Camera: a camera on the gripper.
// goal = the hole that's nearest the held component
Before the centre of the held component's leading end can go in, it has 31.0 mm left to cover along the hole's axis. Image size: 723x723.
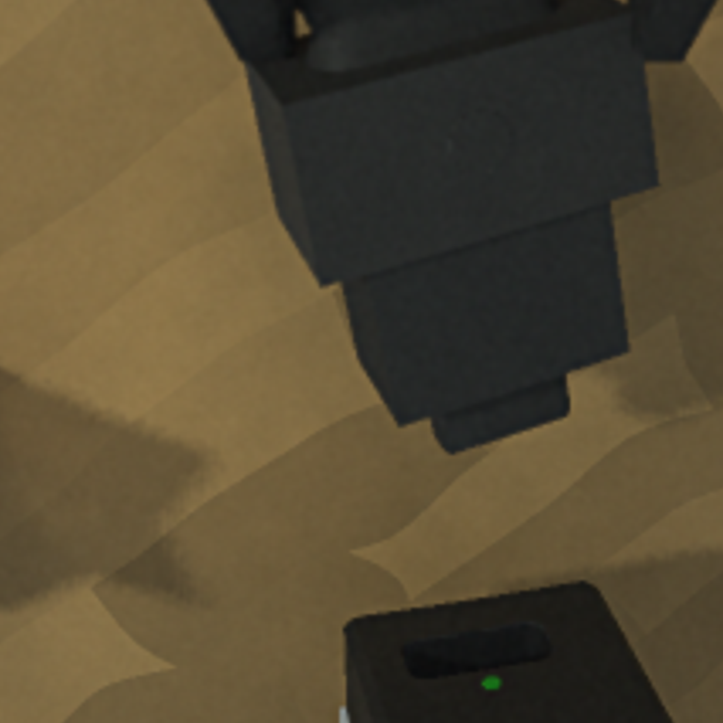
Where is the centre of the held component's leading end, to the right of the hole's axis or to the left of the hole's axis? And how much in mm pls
Right, 2 mm

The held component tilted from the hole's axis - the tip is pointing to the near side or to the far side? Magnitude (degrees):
Far side, 0.6°

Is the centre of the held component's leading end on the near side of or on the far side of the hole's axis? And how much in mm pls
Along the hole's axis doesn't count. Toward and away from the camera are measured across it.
Far side, 5 mm

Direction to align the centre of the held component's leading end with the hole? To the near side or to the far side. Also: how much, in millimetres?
Near side, 5 mm

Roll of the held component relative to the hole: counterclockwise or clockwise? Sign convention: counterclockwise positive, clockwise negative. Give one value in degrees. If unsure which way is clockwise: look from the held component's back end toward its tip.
4.3

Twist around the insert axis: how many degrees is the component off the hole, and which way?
4.3°, counterclockwise

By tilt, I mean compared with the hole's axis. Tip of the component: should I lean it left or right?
Left.

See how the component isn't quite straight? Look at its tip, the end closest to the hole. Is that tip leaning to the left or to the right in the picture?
Right

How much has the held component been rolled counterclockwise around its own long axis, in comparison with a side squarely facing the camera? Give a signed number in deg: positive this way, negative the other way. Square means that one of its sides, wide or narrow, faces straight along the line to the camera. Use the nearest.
15.1

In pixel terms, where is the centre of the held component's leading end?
(503, 426)

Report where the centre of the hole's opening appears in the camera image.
(477, 650)

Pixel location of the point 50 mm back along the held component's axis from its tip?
(434, 31)

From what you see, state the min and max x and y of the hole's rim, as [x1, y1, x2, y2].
[403, 622, 551, 678]

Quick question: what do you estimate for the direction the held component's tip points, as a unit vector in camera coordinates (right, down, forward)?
[0.16, 0.94, 0.32]

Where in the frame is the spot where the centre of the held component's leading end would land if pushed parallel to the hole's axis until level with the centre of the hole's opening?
(497, 625)
